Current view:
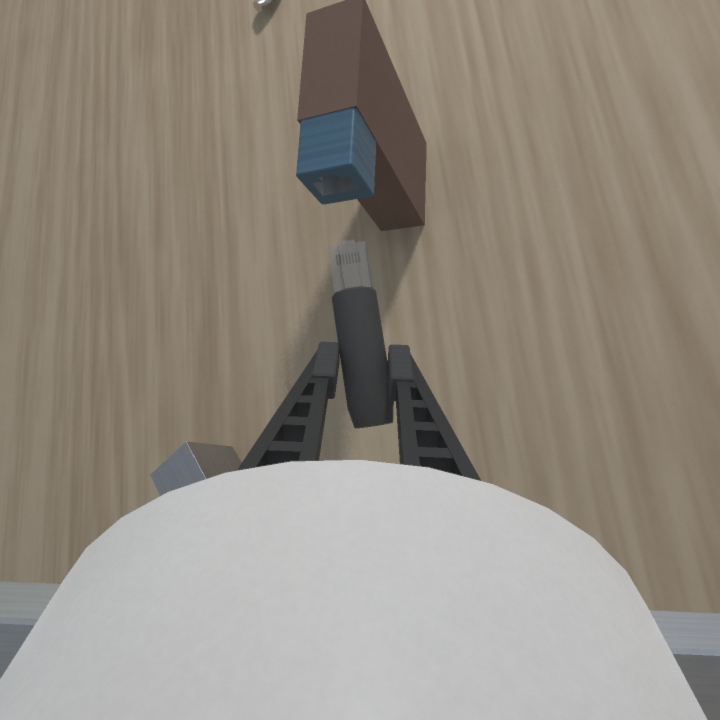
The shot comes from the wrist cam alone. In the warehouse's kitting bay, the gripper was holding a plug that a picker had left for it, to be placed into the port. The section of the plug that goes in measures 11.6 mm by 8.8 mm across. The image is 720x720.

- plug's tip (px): (346, 247)
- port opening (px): (335, 186)
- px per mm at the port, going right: 3.3
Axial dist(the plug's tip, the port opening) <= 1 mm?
no
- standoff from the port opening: 0.0178 m
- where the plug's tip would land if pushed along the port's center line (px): (349, 195)
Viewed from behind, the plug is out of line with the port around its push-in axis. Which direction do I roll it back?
Counterclockwise
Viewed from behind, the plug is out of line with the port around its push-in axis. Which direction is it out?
Clockwise
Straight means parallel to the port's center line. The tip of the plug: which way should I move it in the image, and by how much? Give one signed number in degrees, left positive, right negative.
-11°
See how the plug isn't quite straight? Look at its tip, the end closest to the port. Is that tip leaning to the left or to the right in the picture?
Left
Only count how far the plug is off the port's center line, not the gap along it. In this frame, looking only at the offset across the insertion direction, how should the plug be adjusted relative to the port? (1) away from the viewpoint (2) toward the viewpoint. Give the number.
2
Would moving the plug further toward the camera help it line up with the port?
Yes
